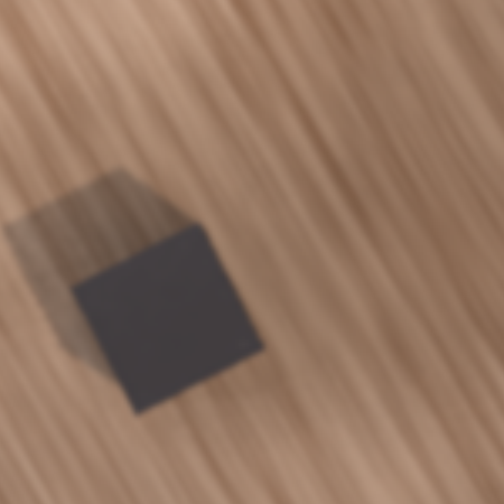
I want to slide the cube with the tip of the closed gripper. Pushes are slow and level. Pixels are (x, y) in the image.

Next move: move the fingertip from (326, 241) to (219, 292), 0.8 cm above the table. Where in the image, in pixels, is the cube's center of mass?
(171, 317)

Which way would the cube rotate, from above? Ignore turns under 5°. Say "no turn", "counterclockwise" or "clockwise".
no turn
